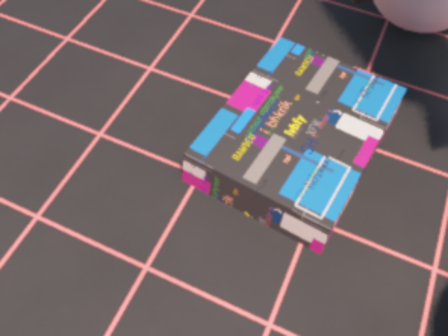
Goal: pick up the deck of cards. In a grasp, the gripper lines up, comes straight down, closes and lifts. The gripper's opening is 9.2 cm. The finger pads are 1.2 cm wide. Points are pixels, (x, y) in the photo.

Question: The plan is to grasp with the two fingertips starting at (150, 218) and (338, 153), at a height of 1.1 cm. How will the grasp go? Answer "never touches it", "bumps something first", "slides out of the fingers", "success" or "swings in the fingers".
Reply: bumps something first
